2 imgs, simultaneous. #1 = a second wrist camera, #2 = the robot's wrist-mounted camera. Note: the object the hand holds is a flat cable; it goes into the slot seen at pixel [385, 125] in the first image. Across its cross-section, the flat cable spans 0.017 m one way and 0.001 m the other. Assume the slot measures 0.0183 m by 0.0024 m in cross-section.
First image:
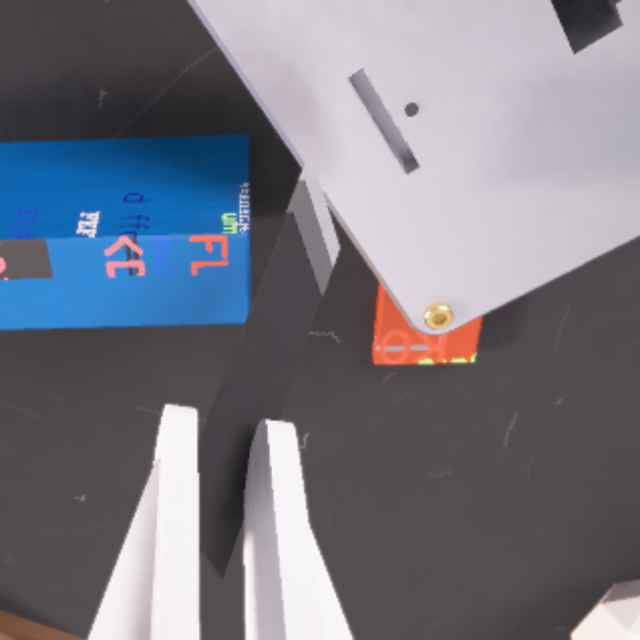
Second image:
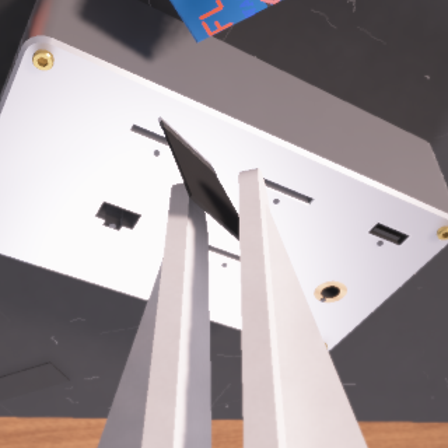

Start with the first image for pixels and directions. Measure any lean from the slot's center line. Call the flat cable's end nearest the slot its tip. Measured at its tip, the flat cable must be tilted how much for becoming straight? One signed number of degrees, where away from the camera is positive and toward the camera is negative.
+12°
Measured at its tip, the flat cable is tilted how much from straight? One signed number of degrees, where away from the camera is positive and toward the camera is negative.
-12°
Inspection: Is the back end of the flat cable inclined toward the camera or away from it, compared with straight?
The back end is inclined 12° away from the camera.
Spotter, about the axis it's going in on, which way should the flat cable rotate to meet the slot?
Counterclockwise
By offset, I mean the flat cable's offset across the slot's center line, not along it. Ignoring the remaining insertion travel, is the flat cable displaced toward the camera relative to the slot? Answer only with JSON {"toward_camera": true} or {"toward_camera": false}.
{"toward_camera": false}
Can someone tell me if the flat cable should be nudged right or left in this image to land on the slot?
It should be nudged right.
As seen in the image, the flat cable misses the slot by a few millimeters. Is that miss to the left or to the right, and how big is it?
To the left, 11 mm
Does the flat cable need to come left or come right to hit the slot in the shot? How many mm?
Right, 11 mm
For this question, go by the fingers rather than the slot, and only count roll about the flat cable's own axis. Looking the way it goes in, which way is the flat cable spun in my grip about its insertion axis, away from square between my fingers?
Counterclockwise
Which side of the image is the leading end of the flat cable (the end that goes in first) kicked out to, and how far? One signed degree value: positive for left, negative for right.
-21°
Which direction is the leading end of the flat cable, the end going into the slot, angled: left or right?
right
